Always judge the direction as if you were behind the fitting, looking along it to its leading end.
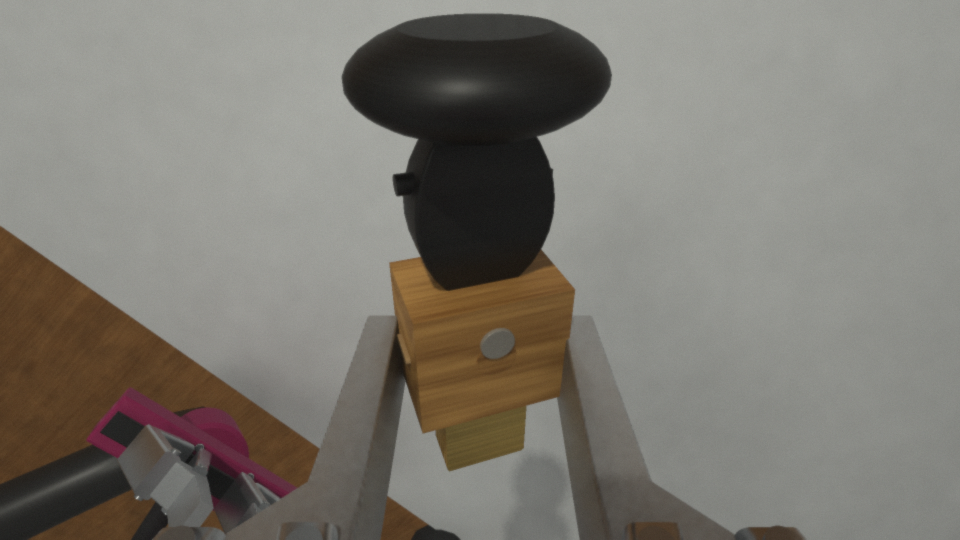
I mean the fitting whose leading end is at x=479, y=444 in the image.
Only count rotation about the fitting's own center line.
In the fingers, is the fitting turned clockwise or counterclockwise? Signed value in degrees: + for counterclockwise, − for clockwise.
19.2
